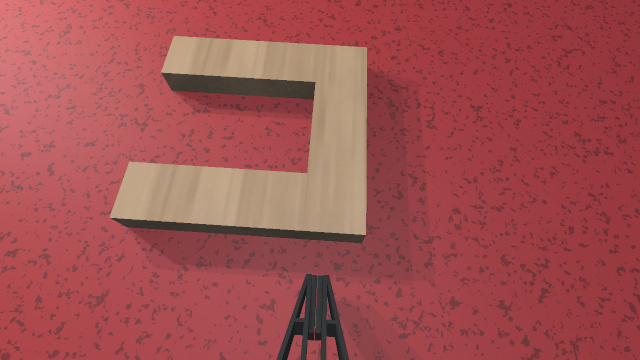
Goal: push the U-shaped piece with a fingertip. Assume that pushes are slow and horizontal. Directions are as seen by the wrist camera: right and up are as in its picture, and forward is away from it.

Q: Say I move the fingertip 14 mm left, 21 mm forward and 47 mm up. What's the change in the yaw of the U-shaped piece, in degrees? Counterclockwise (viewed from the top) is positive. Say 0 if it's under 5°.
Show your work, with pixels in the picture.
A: The push goes from [317, 279] to [287, 165].
In the picture, it goes mostly up.
The center of mass is at [273, 130].
The push's line passes through the center of mass.
Pushing up, through the center of mass, slides it with almost no turn.
Answer: 0

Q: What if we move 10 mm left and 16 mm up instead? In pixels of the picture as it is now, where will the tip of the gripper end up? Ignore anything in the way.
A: [292, 240]
